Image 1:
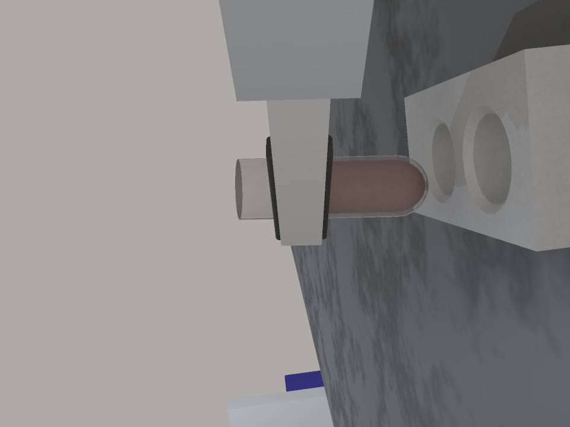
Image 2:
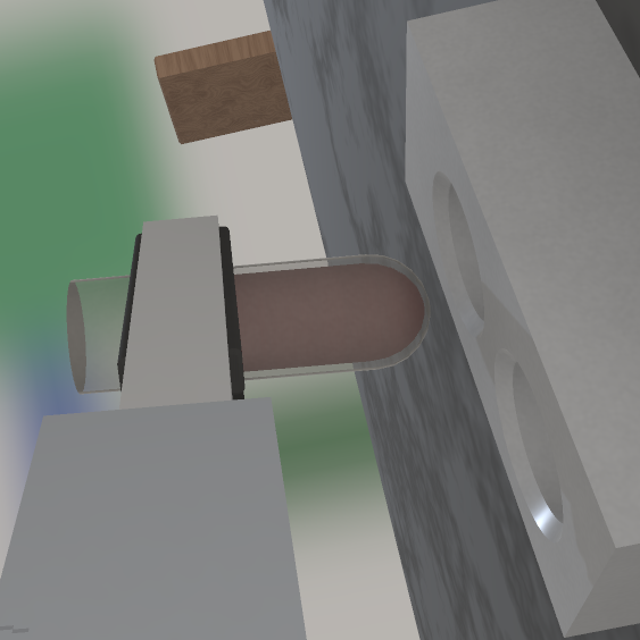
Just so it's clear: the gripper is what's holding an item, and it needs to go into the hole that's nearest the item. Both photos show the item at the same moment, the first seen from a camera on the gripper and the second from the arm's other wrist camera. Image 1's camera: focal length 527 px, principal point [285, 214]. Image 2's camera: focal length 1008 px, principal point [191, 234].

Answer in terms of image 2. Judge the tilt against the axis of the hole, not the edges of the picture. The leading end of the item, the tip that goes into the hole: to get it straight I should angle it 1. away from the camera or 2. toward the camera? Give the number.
2
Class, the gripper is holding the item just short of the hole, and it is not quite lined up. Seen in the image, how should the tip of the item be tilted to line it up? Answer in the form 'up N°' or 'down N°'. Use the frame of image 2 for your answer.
up 7°
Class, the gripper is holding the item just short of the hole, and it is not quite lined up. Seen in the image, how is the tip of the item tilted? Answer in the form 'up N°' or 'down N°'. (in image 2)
down 7°
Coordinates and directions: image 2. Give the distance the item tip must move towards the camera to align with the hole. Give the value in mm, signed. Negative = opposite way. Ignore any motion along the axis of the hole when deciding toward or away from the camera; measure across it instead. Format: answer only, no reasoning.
4
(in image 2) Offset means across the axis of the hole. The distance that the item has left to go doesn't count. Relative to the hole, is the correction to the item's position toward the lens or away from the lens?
Toward the lens
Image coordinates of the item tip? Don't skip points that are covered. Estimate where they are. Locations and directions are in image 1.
[427, 185]
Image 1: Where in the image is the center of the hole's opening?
[438, 160]
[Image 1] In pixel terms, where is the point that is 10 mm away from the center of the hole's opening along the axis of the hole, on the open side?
[403, 164]
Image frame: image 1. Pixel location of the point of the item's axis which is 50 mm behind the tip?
[246, 189]
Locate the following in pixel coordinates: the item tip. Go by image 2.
[428, 306]
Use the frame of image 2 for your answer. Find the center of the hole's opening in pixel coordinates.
[456, 254]
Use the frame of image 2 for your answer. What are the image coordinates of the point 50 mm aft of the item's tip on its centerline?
[90, 335]
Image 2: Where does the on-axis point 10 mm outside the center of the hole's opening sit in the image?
[388, 269]
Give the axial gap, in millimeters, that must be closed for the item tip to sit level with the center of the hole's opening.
5 mm
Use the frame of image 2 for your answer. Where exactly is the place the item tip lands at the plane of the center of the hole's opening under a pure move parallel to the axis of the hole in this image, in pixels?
[462, 299]
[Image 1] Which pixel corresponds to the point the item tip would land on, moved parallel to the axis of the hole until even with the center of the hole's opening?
[445, 183]
